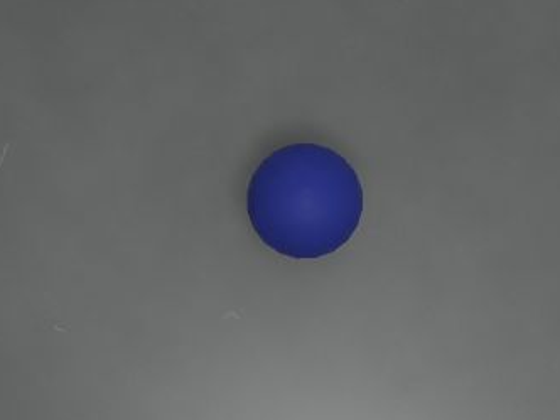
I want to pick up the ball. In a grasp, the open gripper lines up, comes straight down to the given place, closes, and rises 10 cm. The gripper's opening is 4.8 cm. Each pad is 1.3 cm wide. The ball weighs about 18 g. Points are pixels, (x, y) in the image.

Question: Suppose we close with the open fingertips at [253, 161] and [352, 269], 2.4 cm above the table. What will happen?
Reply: It's held firmly, and lifts cleanly.
